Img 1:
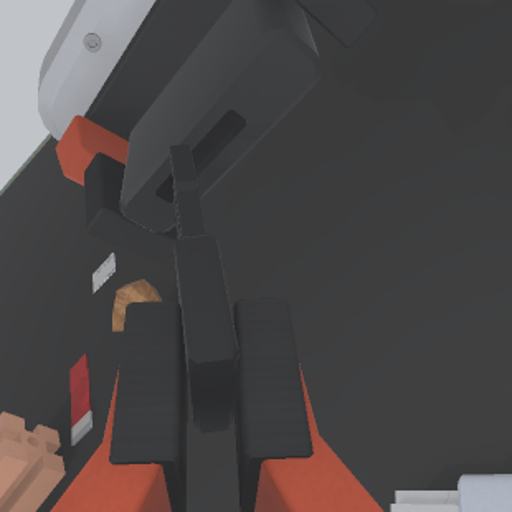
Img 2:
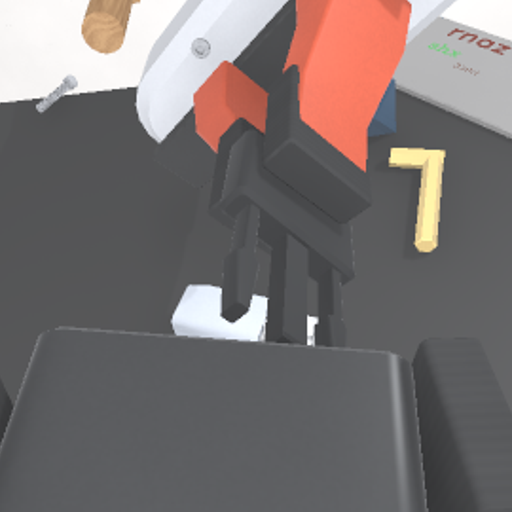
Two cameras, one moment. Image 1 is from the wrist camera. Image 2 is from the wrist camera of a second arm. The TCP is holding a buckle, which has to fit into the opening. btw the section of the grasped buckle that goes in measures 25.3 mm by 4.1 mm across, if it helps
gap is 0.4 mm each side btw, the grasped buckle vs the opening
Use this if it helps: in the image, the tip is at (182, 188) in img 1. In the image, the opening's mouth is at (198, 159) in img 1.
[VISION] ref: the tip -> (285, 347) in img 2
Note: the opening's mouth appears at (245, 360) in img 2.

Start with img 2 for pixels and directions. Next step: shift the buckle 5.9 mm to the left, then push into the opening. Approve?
No. Swing the buckle's rear end 9° toward the viewer, pivoting on its tip. Roll it 39° clockwise, as seen from its rear end. Then make that move, and push it straight in.
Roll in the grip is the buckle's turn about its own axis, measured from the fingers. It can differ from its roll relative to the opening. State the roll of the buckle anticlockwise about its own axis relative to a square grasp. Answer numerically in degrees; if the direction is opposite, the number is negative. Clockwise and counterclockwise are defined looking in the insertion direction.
0
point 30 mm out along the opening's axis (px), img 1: (199, 265)
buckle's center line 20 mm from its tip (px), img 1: (194, 263)
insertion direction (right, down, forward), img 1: [-0.03, -0.75, 0.66]
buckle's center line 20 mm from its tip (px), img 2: (289, 264)
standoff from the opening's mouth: 3.2 mm
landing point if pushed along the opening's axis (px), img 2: (284, 365)
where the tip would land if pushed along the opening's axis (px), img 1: (183, 179)
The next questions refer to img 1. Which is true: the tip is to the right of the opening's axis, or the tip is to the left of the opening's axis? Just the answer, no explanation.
left
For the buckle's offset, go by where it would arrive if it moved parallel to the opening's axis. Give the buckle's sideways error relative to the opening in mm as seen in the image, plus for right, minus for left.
-3.2 mm
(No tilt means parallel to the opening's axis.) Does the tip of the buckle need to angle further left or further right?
Further right
